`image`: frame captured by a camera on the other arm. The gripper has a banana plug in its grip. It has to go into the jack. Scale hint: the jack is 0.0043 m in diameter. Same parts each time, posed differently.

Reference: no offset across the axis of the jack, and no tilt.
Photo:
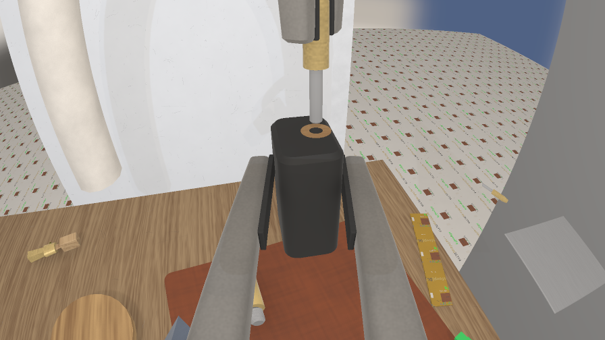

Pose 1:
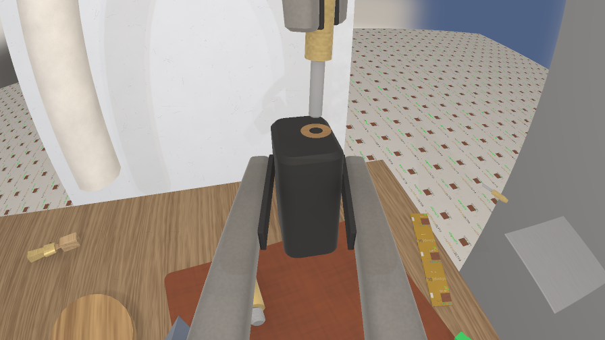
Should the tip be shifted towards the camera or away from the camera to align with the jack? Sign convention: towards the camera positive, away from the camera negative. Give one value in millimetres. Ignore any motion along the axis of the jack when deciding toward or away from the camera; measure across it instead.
-3
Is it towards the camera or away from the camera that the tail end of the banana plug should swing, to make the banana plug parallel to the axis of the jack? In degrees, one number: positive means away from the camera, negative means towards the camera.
-0.4
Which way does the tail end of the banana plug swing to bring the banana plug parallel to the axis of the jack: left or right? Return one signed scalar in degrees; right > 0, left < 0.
-2.7

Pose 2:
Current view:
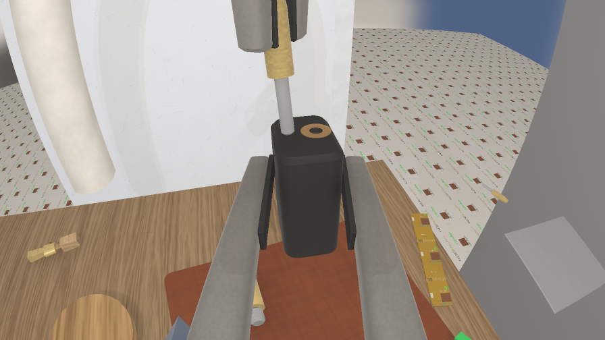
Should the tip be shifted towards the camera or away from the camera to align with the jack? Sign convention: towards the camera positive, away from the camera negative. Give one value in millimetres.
-6
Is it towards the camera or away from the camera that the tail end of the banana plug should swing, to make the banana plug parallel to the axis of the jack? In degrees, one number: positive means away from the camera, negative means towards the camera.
-2.5
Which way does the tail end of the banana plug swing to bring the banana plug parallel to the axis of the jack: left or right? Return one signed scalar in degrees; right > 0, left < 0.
4.3

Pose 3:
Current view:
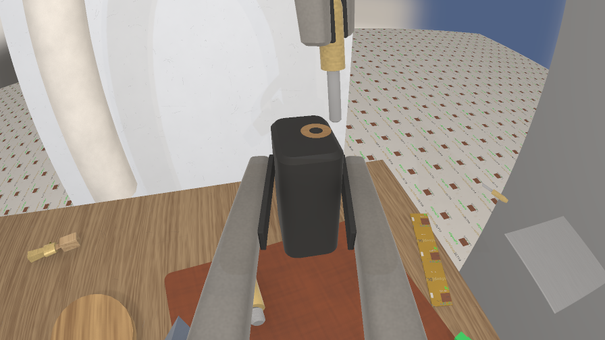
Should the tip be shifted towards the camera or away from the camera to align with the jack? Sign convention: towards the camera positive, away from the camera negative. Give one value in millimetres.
5
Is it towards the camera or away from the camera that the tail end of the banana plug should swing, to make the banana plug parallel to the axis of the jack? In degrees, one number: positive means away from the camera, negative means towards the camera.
-1.5
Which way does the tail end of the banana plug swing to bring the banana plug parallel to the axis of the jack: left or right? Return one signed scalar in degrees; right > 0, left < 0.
3.8

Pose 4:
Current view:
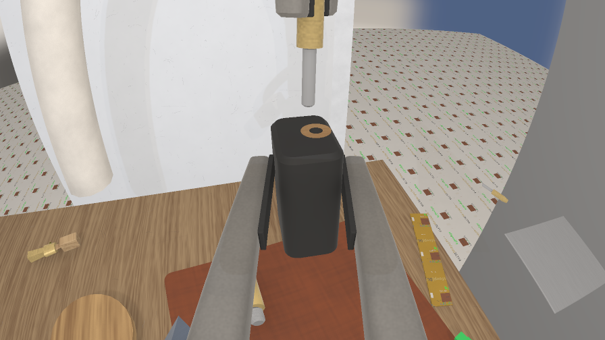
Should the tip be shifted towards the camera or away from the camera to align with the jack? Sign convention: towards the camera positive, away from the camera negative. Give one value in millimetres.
-1
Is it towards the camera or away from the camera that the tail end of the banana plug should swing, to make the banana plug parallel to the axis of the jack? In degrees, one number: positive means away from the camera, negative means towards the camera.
-4.0
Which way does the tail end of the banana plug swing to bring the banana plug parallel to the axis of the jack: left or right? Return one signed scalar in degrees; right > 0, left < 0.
-2.0

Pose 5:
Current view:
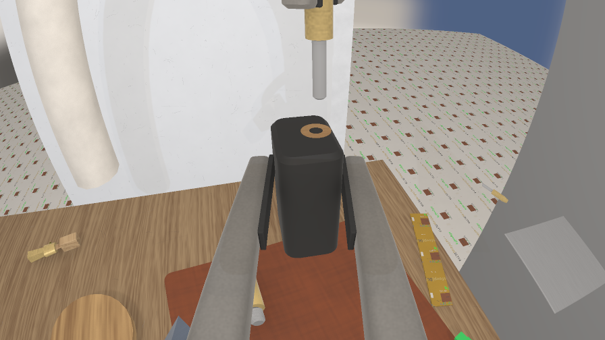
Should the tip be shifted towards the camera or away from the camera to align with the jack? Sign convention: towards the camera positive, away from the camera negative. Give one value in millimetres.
-3
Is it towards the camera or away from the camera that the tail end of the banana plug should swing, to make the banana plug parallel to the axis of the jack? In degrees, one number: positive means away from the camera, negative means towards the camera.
1.5
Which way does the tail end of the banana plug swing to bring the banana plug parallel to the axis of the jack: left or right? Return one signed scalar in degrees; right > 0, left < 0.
0.7

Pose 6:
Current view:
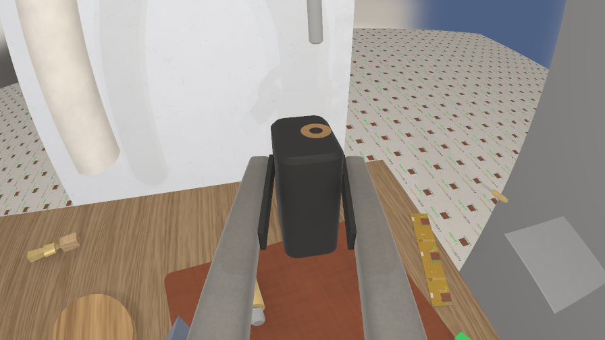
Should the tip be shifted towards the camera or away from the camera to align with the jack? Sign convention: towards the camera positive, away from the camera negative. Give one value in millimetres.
0
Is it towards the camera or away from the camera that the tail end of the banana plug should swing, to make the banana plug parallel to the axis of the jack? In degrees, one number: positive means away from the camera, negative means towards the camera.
4.0
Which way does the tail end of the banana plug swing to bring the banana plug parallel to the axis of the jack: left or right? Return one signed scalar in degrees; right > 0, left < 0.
2.1

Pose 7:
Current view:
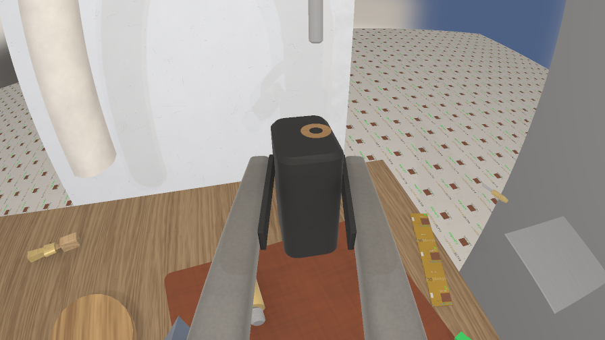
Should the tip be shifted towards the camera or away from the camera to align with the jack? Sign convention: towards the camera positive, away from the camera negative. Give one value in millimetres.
0
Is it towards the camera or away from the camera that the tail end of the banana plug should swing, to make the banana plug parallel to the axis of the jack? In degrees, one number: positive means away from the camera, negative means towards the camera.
-0.1
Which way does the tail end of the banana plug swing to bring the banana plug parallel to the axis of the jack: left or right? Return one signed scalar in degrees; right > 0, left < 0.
0.2
